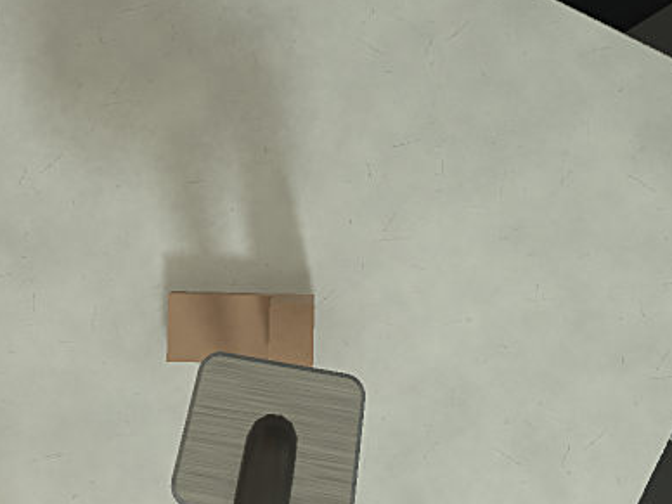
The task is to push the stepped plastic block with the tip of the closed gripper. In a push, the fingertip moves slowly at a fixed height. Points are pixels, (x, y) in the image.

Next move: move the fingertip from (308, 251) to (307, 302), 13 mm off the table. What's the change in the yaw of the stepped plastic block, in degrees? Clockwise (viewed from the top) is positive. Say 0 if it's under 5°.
23
